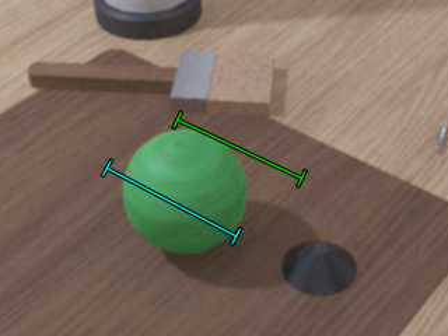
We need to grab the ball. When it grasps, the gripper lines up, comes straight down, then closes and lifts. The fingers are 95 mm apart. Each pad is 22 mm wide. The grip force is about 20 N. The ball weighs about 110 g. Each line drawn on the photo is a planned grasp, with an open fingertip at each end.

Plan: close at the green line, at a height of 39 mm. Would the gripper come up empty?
Yes.
